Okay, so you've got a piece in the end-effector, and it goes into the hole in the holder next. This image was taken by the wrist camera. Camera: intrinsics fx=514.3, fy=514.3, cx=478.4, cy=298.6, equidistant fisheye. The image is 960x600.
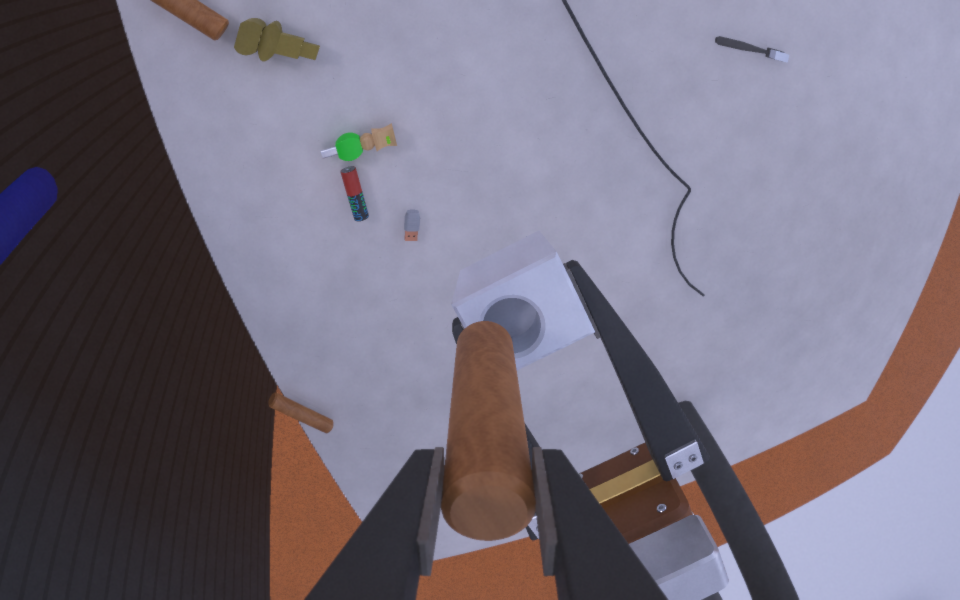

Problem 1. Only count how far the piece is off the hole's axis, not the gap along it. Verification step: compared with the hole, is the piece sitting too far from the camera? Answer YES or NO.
YES
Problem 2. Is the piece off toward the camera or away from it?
away
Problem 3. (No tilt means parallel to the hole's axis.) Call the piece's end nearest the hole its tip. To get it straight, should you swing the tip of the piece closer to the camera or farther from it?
farther
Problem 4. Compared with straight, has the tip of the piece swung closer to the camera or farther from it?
closer
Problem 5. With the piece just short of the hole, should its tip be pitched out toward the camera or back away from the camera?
Back away from the camera
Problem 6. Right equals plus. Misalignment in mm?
-10 mm
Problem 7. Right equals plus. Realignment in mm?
10 mm
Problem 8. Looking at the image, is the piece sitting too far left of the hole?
Yes
